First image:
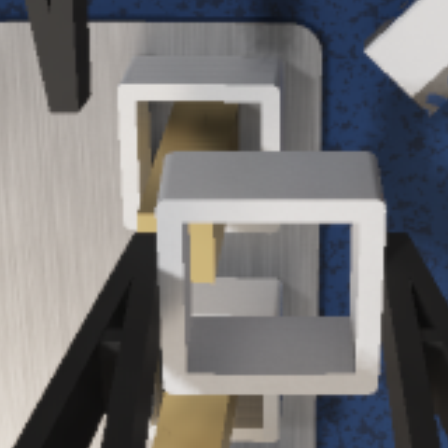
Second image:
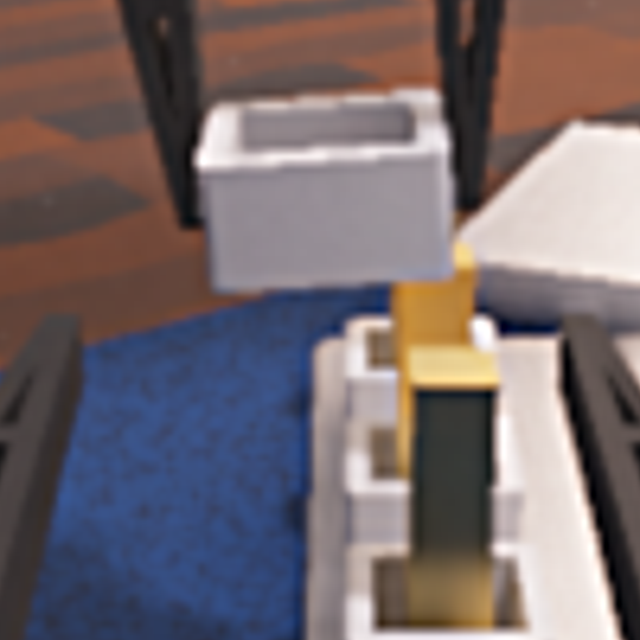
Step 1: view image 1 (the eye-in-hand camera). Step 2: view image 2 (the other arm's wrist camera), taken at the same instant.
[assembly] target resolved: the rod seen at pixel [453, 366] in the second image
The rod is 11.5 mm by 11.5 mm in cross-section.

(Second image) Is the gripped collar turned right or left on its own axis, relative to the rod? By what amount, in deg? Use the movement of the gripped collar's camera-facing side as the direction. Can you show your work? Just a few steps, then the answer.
Across its leading end, its midline runs from (218, 255) to (447, 240)
Matched to the rod, that would run from (218, 255) to (447, 240)
So it's rolled about 0°
Answer: 0°
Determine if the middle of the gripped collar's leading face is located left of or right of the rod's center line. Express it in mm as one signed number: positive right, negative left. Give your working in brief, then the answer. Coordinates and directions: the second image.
Leading end at (333, 247), rod at (453, 366)
Gap along the axis ≈ 20.4 mm
Pushed straight on, it lands at (334, 402)
Its miss has a component of 118.7 px left
Scale that way ≈ 7.83 px/mm
Offset = 118.7 / 7.83 = 15.2 mm
Answer: -15.2
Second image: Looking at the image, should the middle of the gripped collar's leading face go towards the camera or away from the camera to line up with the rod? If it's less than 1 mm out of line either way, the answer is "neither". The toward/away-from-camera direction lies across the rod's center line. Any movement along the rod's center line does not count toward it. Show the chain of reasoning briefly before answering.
The second image: leading end at (333, 247), rod at (453, 366)
The first image: leading end at (270, 246), rod at (175, 248)
Let g be the gap along the axis, d the offset away from the second image's camera, and s the offset to the right in the second image
s ≈ -15.2 mm
In the second image it looks 14.0 mm out along the axis: 0.92 g + 0.39 d + 0.02 s = 14.0
In the first image it looks -3.6 mm out along the axis: 0.46 g + 0.86 d + 0.2 s = -3.6
Solving: g = 20.5 mm, d = -11.6 mm
Answer: Away
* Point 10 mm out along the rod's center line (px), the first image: (167, 279)
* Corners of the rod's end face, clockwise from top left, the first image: (136, 213), (213, 215), (214, 283), (139, 281)
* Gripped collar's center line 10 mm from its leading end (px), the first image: (270, 281)
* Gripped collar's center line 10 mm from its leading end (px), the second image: (327, 167)
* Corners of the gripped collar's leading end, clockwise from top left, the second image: (226, 220), (441, 206), (455, 280), (209, 295)
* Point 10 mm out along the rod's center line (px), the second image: (455, 295)
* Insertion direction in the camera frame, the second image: [0.01, 0.91, 0.40]
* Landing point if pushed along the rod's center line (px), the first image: (278, 183)
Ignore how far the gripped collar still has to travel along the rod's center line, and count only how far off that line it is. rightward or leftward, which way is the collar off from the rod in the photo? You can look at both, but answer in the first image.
rightward
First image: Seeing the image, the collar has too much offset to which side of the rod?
The right
